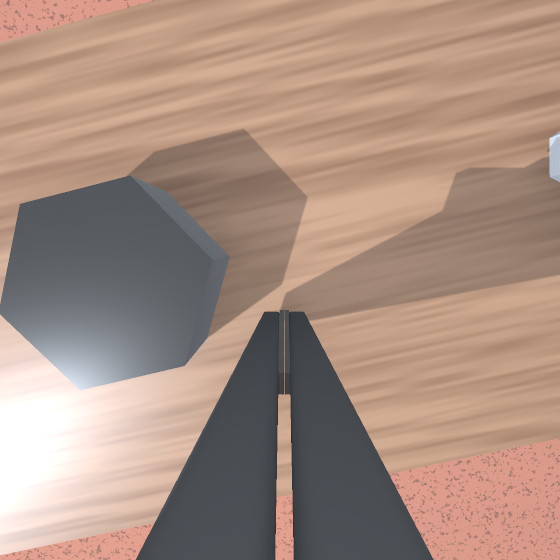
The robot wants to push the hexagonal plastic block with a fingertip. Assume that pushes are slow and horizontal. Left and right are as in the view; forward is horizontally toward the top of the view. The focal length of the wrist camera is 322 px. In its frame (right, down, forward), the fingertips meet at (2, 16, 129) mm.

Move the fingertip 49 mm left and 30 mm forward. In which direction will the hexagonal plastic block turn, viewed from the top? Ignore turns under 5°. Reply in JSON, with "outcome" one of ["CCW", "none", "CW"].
{"outcome": "CCW"}

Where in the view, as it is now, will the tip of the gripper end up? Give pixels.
(159, 245)

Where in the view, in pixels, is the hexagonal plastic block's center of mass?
(128, 281)
